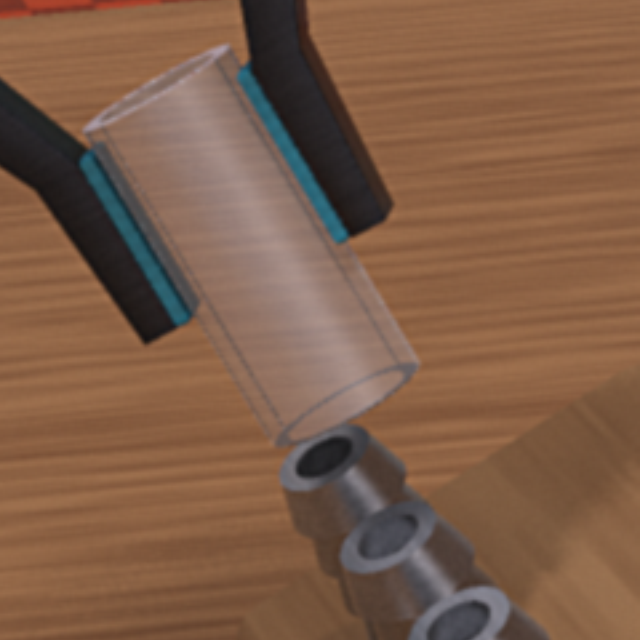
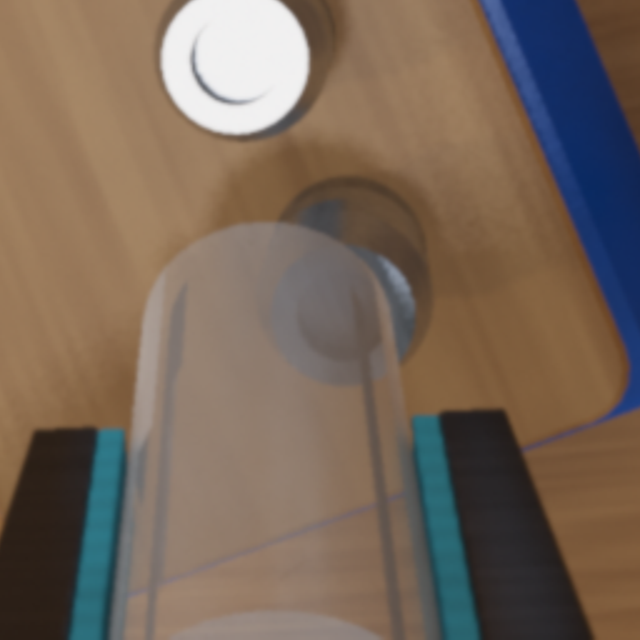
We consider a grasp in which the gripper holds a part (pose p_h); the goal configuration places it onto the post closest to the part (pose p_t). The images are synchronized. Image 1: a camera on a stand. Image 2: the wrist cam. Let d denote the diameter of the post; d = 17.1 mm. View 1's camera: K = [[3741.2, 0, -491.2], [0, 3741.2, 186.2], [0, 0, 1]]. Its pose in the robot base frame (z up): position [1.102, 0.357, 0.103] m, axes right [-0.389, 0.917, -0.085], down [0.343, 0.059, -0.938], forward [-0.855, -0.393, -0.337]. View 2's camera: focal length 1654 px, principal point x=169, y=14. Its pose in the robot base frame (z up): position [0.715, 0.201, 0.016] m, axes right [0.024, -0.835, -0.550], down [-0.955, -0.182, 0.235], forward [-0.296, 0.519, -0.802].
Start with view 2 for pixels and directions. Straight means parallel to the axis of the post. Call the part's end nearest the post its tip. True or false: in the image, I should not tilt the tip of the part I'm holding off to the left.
True

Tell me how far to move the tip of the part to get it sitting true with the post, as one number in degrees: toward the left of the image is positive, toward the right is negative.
-5°

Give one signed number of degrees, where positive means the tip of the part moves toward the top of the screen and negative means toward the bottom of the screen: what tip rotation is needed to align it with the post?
-18

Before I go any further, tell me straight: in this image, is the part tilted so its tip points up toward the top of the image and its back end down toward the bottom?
Yes

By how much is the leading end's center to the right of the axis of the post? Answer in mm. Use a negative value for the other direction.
-6.6

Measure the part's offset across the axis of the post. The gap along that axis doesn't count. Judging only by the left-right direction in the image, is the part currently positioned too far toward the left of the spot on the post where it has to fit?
Yes
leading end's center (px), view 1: x=346, y=404
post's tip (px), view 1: x=323, y=457
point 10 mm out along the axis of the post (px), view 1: x=287, y=401
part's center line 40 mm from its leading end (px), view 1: x=191, y=147
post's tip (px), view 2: x=342, y=315
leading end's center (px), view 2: x=267, y=330
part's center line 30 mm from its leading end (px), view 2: x=272, y=551
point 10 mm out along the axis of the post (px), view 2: x=340, y=343
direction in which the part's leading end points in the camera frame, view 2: [0.04, -0.36, 0.93]
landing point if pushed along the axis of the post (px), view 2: x=271, y=314
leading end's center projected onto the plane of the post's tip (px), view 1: x=368, y=439

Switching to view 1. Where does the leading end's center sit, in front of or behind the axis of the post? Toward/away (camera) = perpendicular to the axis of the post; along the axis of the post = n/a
in front
